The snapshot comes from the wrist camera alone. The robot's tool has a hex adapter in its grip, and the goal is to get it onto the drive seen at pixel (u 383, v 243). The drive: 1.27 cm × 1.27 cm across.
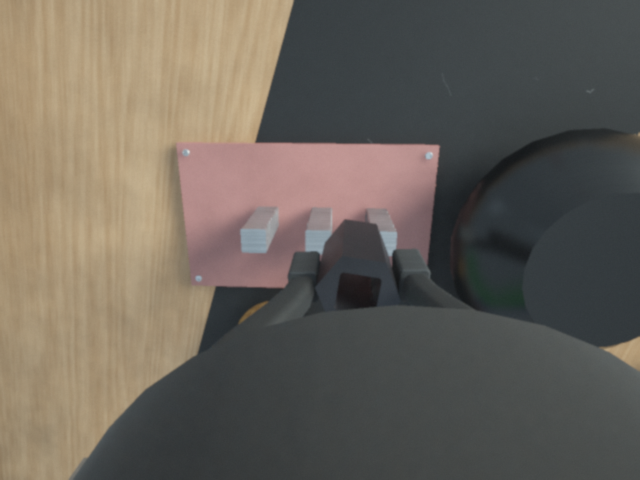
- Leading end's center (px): (356, 247)
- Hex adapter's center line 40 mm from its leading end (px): (357, 284)
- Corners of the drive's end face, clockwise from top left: (371, 231), (397, 231), (395, 255), (370, 255)
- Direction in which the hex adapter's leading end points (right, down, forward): [0.07, -0.29, 0.96]
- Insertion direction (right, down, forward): [0.04, -0.33, 0.94]
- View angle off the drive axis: 21°
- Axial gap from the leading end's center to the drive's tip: 27.6 mm
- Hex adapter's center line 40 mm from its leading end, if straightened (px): (361, 289)
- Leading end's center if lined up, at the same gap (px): (390, 265)
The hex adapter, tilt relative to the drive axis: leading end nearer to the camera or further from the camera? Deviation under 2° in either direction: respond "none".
Further
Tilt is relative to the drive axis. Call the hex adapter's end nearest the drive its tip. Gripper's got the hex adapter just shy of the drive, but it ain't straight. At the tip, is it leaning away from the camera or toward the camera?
Away
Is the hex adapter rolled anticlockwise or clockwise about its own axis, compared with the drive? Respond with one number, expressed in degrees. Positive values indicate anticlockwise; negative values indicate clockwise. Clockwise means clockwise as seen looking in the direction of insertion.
-7
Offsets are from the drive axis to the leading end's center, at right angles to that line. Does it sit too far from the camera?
No.
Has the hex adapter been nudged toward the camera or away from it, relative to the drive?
Toward it
